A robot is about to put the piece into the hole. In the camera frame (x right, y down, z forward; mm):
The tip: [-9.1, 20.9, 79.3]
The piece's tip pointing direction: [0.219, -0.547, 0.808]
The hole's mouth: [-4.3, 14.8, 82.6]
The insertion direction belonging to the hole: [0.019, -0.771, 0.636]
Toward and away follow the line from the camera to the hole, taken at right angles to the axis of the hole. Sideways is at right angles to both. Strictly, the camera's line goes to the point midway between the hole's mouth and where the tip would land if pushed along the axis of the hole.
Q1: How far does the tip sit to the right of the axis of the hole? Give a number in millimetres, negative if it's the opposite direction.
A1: -5

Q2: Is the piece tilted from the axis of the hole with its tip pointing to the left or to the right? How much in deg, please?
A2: Right, 13.2 deg

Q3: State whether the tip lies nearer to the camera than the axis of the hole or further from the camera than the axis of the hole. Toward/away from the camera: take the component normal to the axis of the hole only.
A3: Further

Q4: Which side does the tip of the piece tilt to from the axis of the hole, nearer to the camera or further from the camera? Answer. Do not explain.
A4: Further
